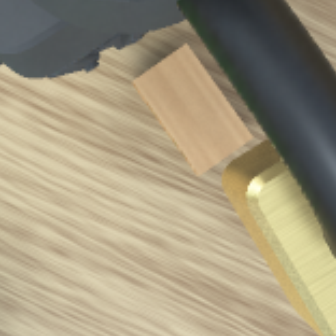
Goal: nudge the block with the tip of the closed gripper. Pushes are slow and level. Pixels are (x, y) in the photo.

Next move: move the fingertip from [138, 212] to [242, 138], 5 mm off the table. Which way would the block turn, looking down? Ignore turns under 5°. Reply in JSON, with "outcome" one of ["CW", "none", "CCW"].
{"outcome": "CCW"}
